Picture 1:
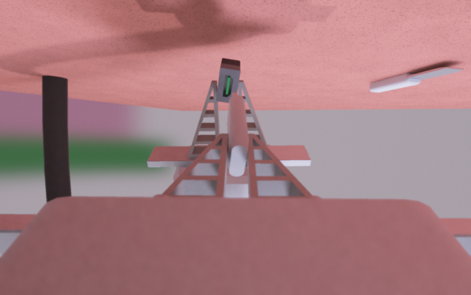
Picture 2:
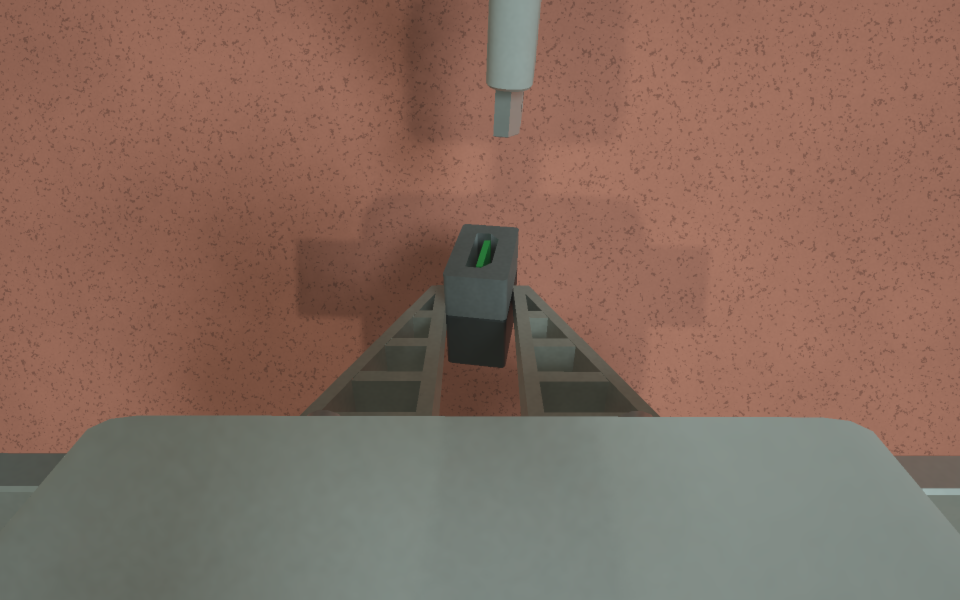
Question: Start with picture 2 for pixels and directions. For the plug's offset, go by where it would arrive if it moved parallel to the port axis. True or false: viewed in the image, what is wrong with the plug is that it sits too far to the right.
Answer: True

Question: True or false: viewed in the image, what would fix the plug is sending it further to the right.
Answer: False

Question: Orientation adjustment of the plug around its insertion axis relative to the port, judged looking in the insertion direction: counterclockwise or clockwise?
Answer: clockwise

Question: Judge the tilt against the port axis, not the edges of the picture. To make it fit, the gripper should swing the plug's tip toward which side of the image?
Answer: Right

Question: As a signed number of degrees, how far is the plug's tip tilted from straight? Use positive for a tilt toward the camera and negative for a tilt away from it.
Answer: -4°

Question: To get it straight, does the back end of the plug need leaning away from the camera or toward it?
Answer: Away from the camera

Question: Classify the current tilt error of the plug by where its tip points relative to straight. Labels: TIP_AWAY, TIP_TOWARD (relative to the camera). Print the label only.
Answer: TIP_AWAY
